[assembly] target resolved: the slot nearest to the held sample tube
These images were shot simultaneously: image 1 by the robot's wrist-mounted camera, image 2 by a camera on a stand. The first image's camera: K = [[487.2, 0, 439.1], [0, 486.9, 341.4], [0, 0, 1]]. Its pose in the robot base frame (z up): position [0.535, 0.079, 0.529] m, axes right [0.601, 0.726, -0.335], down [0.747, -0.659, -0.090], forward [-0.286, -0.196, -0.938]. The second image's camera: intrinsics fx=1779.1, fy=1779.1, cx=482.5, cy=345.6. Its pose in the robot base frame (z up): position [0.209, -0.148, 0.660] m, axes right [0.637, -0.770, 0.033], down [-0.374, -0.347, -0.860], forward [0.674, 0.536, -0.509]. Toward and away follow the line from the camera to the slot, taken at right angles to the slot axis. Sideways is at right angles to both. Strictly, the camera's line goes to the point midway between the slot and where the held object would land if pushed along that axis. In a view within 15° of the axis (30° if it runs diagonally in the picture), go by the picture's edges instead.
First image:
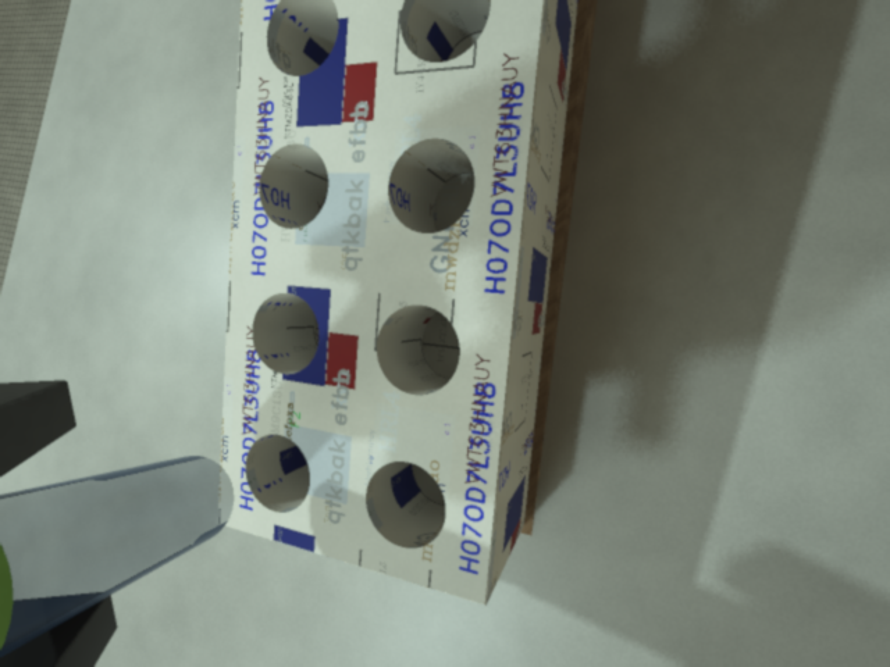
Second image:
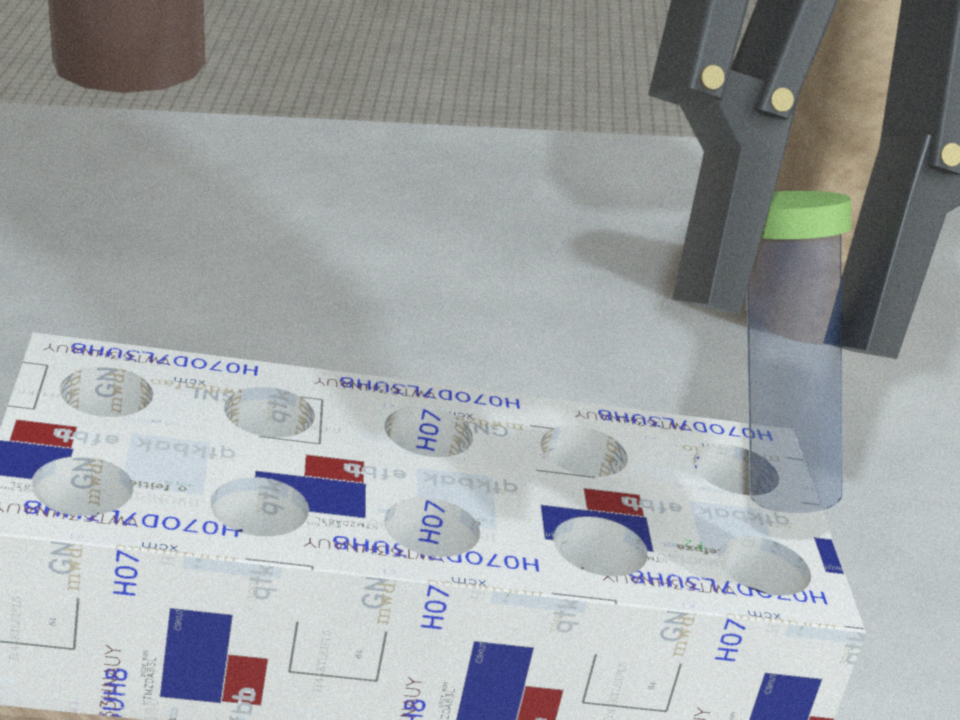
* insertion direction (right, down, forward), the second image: [-0.18, 0.85, 0.50]
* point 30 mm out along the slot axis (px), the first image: [182, 517]
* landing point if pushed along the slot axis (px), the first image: [260, 470]
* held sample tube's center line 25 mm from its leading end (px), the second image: [794, 387]
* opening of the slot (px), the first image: [276, 473]
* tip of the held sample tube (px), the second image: [796, 499]
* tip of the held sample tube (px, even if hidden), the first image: [193, 498]
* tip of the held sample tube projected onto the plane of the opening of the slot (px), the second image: [769, 580]
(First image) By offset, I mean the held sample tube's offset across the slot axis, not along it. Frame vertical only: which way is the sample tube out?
Toward the top
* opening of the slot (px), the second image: [764, 565]
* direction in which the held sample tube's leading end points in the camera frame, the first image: [0.03, 0.12, 0.99]
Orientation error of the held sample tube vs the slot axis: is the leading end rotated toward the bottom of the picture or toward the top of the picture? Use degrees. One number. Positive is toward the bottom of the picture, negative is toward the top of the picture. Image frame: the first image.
1
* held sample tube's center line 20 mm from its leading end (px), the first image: [137, 519]
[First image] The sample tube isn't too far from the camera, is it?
Yes, it is.
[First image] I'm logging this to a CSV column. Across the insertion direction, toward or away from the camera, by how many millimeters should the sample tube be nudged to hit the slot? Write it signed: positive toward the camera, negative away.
4.7
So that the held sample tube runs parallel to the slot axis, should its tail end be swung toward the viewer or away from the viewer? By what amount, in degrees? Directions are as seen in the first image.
21° away
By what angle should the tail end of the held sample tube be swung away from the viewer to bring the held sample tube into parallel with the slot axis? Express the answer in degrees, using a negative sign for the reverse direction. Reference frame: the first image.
21
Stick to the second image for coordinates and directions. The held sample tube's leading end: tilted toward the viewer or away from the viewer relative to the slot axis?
toward
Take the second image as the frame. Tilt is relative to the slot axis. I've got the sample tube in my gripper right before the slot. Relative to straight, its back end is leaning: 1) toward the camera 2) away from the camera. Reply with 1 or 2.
2
